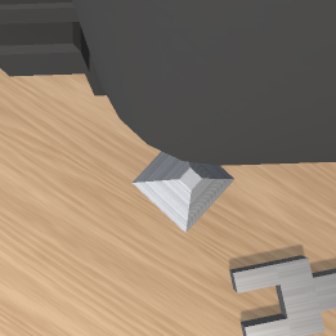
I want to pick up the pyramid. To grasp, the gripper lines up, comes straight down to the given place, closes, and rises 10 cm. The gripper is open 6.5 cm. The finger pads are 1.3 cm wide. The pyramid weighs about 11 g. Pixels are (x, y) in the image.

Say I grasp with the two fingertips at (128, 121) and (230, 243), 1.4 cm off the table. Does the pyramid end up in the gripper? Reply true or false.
true
